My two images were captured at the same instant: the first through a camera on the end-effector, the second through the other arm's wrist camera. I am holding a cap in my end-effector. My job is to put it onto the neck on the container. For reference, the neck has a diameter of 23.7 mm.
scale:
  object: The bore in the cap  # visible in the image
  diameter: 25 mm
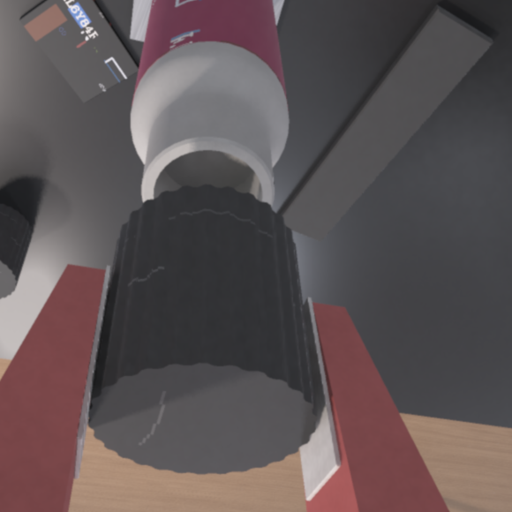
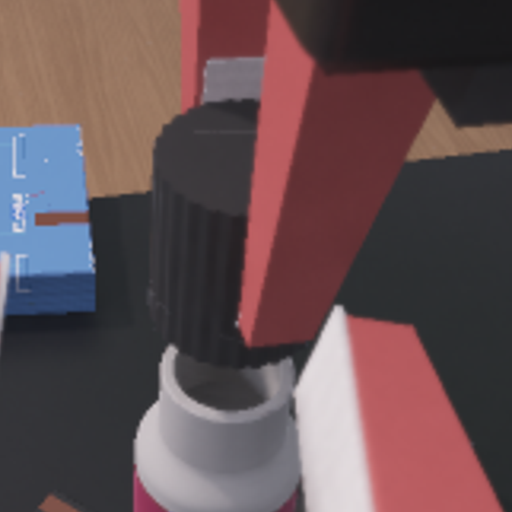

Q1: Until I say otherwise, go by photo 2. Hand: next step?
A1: It's lined up and straight, so push it straight on.
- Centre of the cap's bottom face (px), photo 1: (205, 258)
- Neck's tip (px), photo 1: (207, 198)
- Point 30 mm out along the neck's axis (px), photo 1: (204, 330)
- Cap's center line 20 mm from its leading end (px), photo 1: (203, 360)
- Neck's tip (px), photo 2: (228, 369)
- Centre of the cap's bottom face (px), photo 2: (235, 305)
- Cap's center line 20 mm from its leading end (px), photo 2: (245, 210)
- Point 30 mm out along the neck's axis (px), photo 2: (242, 237)
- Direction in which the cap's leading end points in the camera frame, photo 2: [-0.03, 0.67, 0.74]
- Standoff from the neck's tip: 15.3 mm
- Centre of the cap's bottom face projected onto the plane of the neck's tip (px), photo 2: (228, 368)
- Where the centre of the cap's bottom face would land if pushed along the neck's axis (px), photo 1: (207, 197)
